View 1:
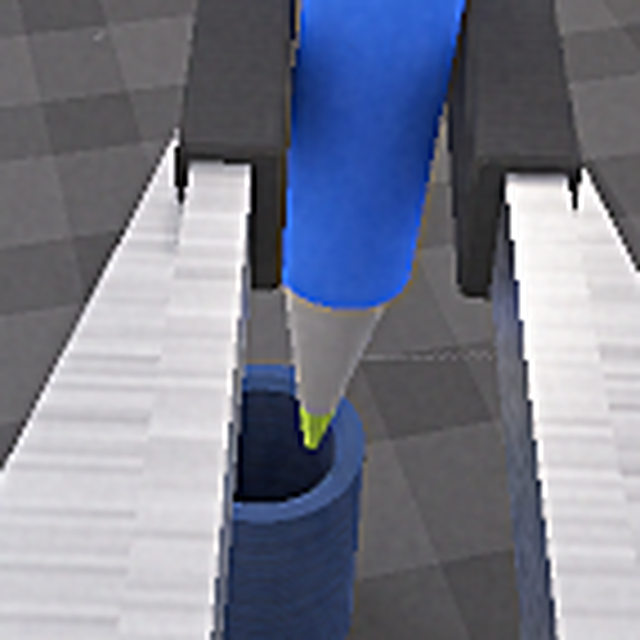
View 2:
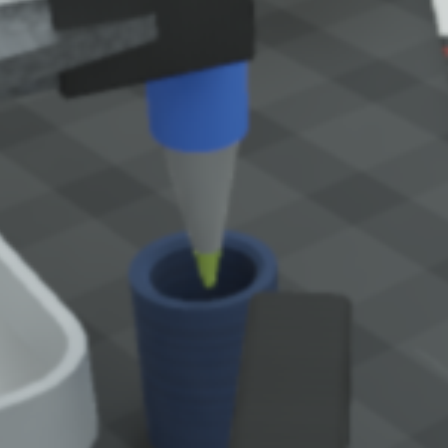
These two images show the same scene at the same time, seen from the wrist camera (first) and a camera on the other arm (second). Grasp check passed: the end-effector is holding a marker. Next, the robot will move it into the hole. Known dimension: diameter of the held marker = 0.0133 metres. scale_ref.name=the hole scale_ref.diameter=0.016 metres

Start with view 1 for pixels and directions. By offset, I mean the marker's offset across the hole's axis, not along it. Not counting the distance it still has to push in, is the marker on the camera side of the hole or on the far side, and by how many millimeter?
On the camera side, 1 mm.
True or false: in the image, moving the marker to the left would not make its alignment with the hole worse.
True
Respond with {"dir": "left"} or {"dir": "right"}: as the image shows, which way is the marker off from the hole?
{"dir": "right"}
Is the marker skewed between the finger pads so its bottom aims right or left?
left
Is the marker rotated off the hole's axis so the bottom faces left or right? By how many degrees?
left, 4°
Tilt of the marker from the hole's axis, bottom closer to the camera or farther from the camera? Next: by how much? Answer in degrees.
0°
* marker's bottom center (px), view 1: (311, 443)
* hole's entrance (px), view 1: (261, 438)
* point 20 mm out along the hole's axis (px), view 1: (263, 302)
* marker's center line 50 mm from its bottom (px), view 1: (373, 61)
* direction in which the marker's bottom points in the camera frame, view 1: [-0.10, 0.78, 0.62]
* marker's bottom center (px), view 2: (209, 283)
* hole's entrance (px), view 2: (202, 267)
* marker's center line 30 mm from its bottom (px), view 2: (197, 102)
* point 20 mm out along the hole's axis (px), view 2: (192, 146)
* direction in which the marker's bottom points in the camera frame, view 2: [-0.01, 0.73, 0.69]
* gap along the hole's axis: 1 mm
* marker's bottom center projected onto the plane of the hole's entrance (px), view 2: (209, 286)
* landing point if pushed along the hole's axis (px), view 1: (311, 447)
